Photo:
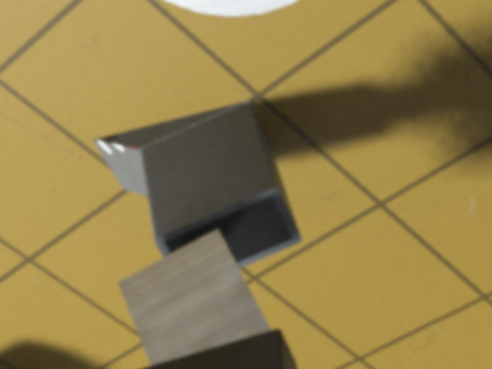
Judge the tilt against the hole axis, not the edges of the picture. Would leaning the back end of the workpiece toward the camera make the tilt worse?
No
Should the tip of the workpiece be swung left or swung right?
It should be swung right.
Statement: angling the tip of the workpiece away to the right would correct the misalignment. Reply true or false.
true
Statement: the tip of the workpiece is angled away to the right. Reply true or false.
false
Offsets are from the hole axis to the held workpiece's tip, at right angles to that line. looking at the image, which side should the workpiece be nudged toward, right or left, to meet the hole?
right
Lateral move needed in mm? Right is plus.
8.6 mm
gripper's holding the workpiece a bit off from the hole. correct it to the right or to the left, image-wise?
to the right
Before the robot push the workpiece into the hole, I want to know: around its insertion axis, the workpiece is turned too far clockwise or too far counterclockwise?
Too far clockwise
